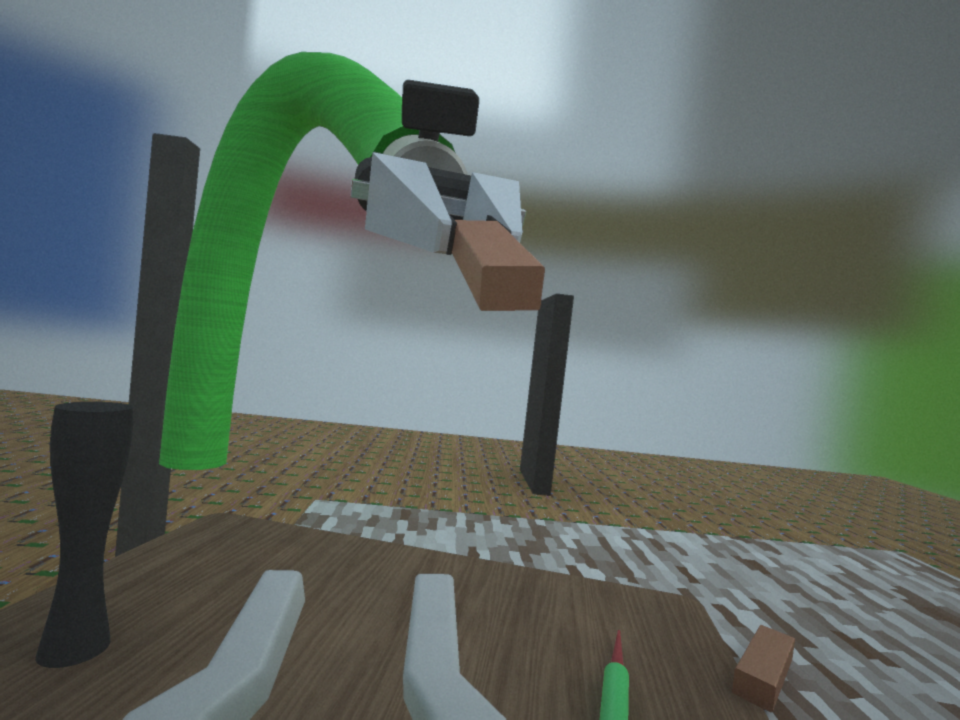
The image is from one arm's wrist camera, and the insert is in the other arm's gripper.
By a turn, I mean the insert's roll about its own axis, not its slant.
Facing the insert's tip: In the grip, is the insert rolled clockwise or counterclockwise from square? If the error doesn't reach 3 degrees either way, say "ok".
counterclockwise
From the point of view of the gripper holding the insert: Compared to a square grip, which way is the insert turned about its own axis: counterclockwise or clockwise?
clockwise
